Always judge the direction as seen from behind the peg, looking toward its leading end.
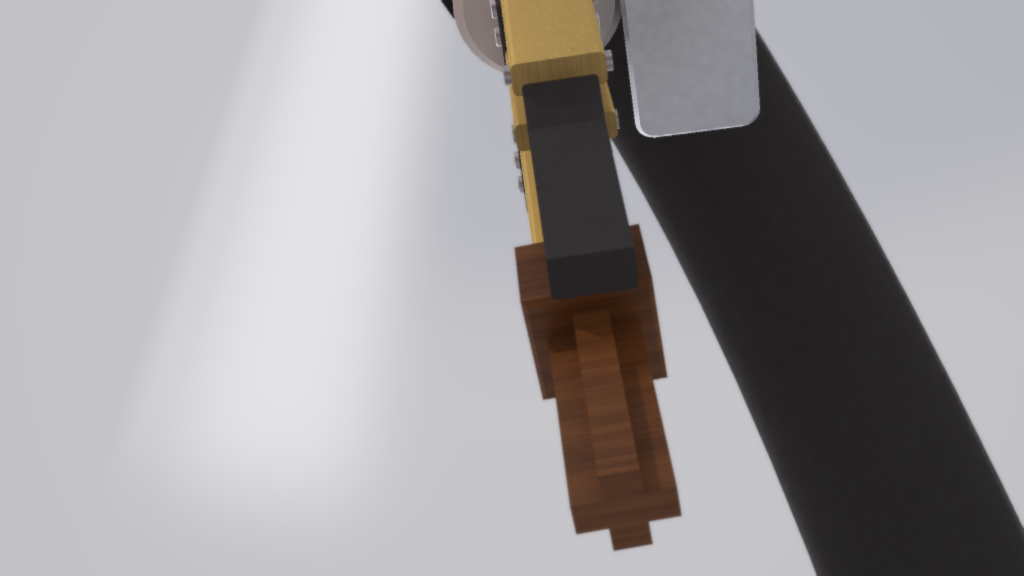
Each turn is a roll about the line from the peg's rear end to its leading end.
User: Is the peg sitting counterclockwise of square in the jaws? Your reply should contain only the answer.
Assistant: No

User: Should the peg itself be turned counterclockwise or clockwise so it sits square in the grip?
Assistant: Counterclockwise
